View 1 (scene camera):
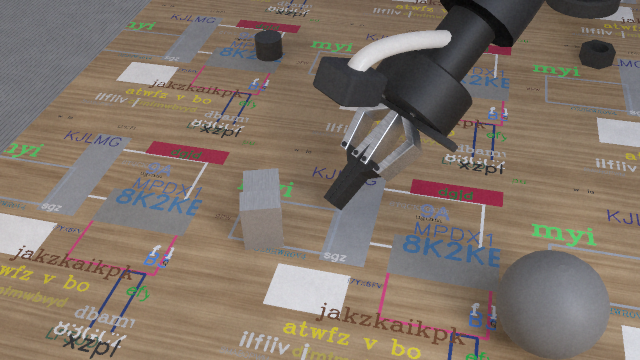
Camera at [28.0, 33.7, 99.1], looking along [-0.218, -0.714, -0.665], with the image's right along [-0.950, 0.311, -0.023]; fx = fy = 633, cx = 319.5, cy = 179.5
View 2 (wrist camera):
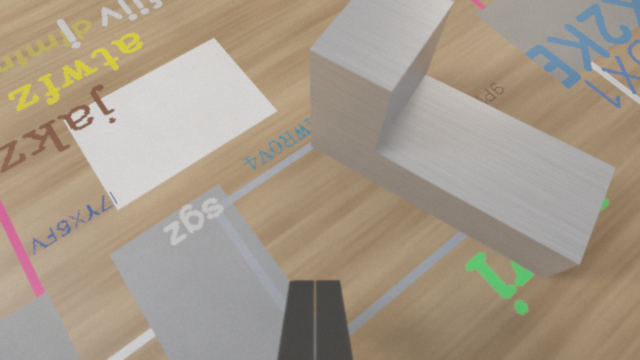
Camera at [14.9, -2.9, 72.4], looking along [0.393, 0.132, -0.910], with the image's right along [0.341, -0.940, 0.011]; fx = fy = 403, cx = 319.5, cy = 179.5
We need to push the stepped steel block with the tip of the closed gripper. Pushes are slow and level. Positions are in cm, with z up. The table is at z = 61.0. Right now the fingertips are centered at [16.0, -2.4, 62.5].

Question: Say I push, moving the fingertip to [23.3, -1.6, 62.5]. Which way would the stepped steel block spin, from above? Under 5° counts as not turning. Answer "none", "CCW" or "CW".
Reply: CW

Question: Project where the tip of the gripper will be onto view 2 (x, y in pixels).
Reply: [371, 67]
